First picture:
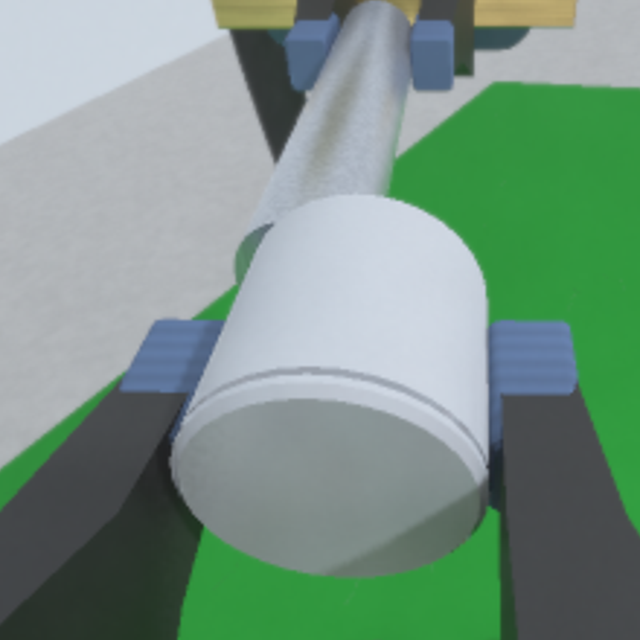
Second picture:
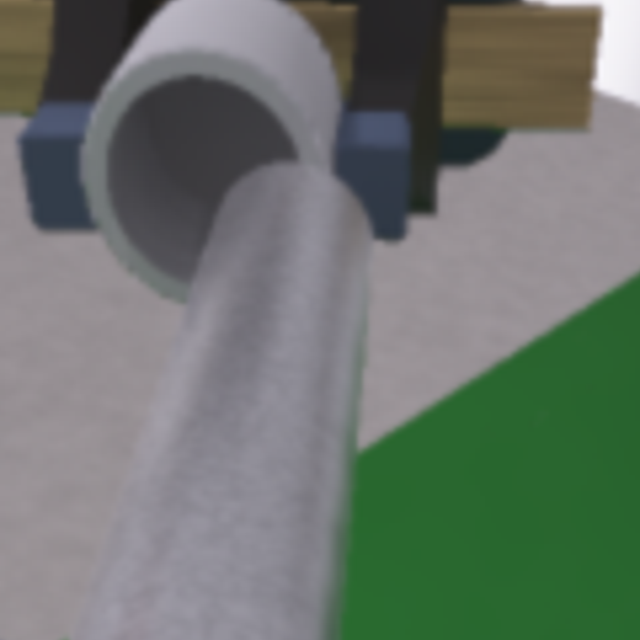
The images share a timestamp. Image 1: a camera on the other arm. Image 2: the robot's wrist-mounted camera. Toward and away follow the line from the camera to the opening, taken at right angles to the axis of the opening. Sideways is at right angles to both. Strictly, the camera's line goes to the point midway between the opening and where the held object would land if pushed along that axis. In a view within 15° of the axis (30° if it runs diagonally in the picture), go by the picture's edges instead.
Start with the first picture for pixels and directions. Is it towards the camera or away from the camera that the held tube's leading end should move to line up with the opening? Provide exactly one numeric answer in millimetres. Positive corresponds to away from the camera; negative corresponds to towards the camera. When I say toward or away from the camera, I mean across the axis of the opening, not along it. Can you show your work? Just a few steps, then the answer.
The first picture: tip at (302, 280), opening at (370, 300)
The second picture: tip at (293, 249), opening at (206, 188)
Let g be the gap along the axis, d the offset away from the first picture's camera, and s the offset to the right in the first picture
s ≈ -8.3 mm
In the first picture it looks 0.6 mm out along the axis: 0.61 g - 0.79 d - 0.07 s = 0.6
In the second picture it looks 1.2 mm out along the axis: 0.34 g + 0.65 d + 0.68 s = 1.2
Solving: g = 8.1 mm, d = 6.3 mm
So: -6.3
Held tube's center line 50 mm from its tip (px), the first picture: (354, 117)
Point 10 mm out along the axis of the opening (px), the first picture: (380, 251)
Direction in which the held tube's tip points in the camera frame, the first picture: [-0.01, 0.72, -0.69]
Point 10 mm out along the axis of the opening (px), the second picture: (192, 223)
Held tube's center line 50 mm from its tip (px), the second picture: (238, 508)
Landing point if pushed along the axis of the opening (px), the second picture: (299, 220)
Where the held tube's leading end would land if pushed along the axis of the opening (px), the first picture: (289, 321)
